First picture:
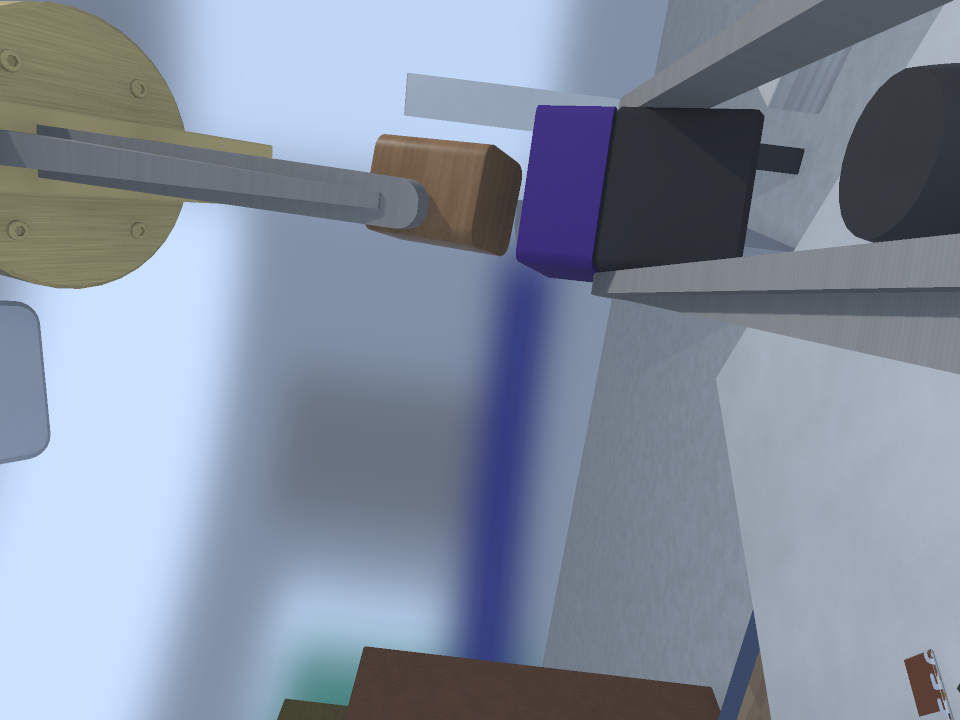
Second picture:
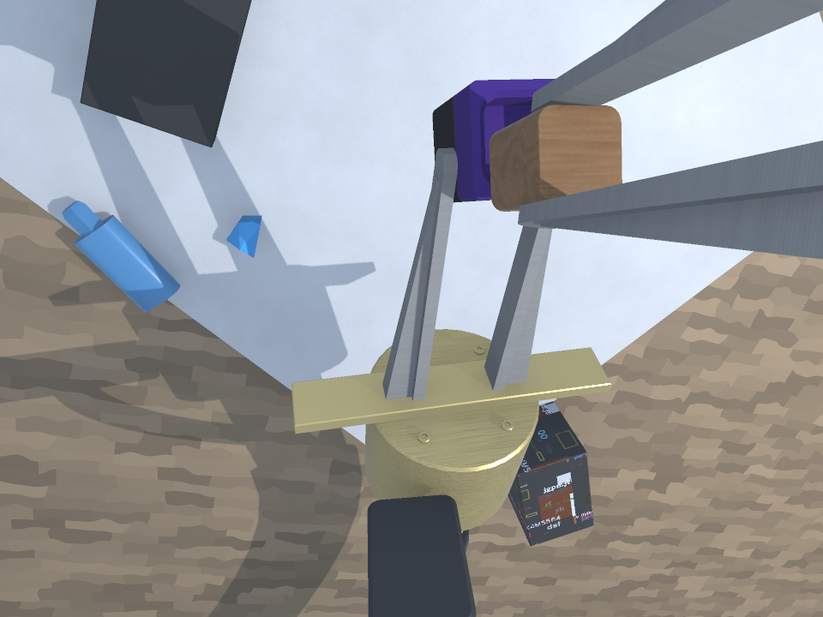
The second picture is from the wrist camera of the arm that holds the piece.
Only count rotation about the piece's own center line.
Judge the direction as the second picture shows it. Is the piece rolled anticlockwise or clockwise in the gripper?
Anticlockwise
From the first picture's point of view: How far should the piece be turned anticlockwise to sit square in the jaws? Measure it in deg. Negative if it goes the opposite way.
9
